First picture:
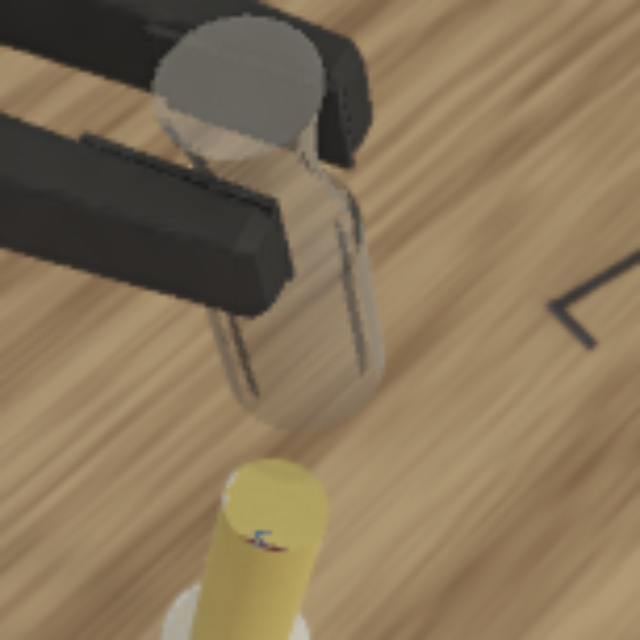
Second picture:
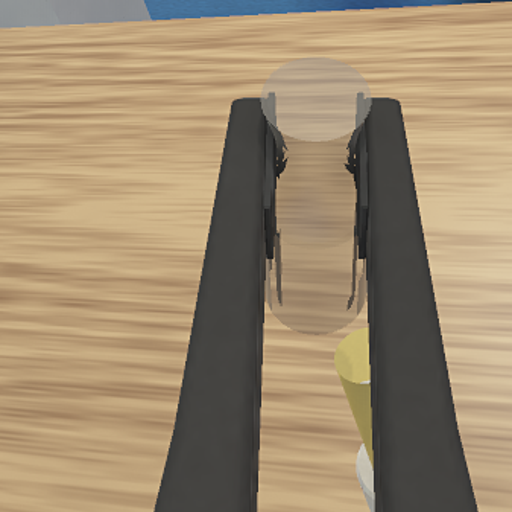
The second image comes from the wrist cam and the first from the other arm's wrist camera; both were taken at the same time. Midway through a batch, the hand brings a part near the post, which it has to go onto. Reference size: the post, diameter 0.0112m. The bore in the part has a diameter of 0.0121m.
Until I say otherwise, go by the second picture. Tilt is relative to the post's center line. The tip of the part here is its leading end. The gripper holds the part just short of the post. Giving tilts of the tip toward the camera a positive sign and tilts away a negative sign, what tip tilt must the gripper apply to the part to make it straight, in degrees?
+14°

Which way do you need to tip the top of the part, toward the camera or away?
away

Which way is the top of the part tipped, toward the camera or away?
toward

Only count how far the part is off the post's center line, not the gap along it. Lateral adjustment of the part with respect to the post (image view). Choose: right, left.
Right

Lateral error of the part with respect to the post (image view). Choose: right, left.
Left

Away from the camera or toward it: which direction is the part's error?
Toward the camera.

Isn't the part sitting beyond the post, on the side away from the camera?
No

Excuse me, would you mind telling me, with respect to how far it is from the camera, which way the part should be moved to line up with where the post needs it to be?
Farther from the camera

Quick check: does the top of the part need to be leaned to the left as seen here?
Yes.

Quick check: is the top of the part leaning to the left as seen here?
No.

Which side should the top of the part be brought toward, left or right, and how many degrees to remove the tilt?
Left, 10°
